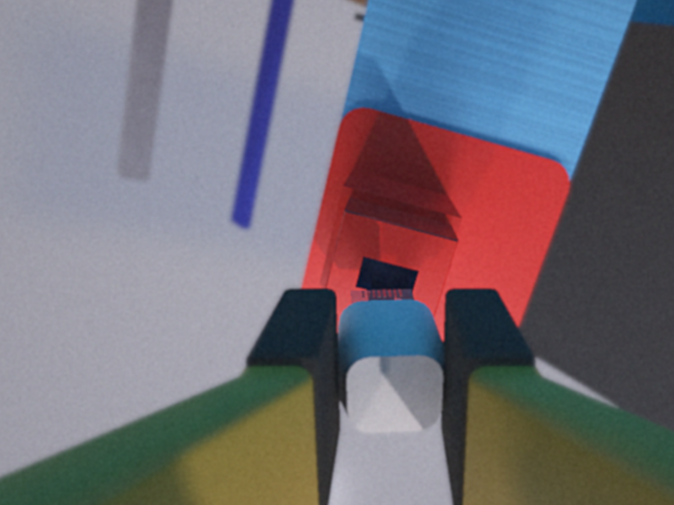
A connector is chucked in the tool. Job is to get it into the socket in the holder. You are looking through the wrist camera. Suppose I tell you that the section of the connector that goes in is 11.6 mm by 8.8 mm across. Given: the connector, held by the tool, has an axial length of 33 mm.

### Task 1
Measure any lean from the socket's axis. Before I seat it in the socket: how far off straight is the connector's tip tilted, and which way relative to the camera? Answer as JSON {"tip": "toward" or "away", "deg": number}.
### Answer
{"tip": "toward", "deg": 2}
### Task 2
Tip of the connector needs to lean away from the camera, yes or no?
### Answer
Yes
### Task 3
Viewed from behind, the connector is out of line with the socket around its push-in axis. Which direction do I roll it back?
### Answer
Clockwise
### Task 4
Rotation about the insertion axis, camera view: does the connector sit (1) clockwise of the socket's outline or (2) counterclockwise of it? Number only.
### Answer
2
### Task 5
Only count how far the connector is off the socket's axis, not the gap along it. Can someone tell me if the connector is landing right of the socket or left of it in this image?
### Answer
It's landing left of it.
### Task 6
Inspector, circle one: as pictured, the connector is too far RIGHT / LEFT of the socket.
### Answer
Left
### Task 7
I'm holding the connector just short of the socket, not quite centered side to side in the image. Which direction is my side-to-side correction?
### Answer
Rightward.
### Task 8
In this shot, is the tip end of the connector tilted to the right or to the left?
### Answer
It's tilted to the left.
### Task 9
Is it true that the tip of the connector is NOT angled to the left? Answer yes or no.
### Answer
no
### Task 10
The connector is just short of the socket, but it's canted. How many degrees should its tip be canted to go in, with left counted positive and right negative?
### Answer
-4°
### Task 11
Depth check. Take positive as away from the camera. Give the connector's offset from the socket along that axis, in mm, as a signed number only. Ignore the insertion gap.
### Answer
+2.5
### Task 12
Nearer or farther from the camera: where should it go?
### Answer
nearer
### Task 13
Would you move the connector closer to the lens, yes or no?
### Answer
Yes
